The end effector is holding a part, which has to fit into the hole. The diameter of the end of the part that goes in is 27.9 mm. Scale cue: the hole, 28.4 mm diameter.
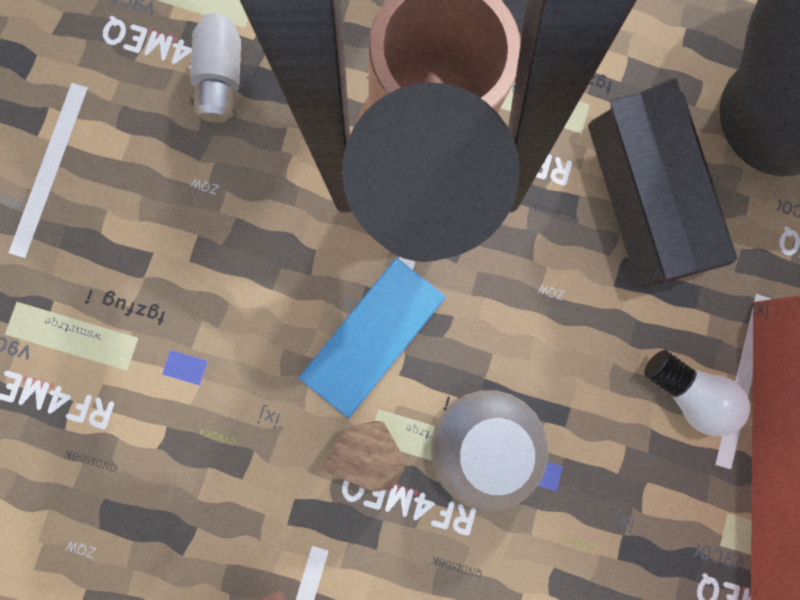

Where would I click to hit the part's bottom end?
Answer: (423, 200)
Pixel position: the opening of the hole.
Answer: (446, 46)
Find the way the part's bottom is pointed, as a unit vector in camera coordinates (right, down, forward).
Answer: [0.00, 0.00, 1.00]
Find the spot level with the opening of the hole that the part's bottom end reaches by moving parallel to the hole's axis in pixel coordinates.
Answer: (422, 204)
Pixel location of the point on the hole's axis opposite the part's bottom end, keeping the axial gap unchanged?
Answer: (447, 40)
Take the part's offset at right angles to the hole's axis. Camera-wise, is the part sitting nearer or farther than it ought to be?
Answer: nearer
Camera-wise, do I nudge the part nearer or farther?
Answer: farther
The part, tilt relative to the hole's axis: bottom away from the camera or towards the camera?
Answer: away
